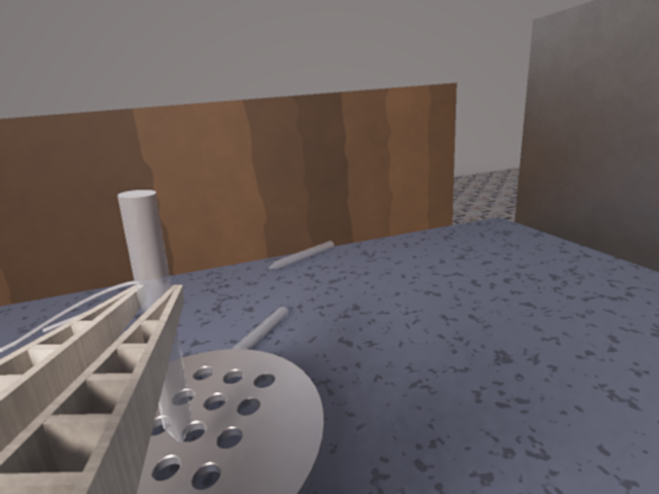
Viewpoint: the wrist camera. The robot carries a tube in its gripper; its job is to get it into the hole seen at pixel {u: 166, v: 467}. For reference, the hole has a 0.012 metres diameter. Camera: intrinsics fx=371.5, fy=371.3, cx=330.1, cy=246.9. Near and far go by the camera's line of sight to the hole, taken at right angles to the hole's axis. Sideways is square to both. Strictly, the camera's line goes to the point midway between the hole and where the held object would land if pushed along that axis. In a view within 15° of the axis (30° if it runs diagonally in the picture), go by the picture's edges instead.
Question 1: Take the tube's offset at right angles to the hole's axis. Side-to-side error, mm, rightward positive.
8.5 mm
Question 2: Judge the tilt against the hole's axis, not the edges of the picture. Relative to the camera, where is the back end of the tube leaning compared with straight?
Toward the camera
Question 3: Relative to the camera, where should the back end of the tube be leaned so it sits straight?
Away from the camera
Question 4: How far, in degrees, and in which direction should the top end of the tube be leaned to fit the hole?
4.3° to the left
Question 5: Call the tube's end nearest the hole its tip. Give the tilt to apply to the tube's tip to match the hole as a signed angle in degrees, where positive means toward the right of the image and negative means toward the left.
+4.3°
